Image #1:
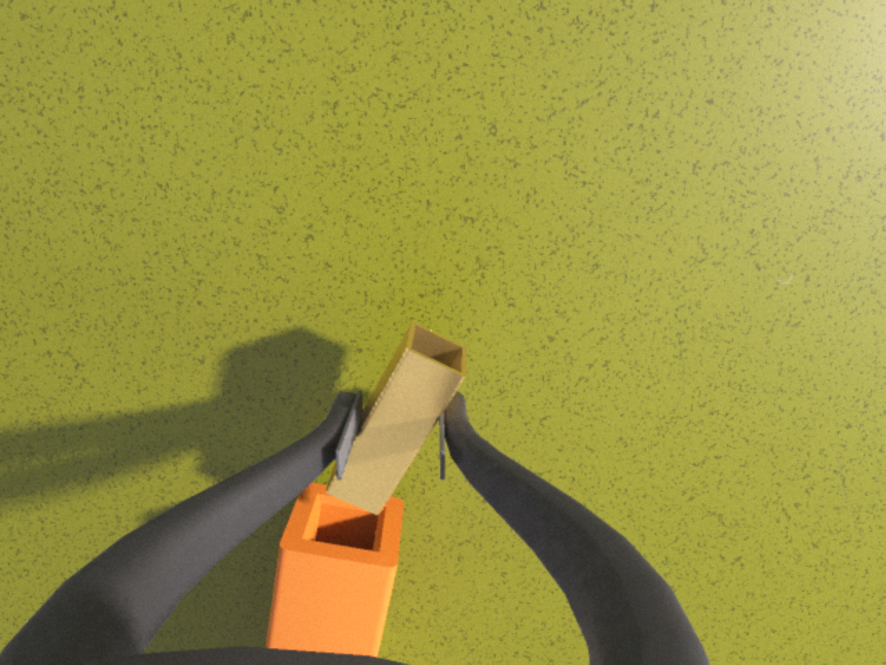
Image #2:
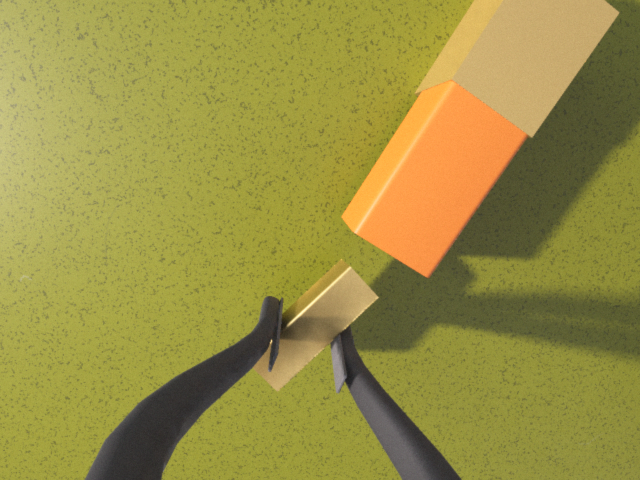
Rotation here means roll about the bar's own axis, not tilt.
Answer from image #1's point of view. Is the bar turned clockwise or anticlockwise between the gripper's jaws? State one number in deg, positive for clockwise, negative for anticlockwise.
3
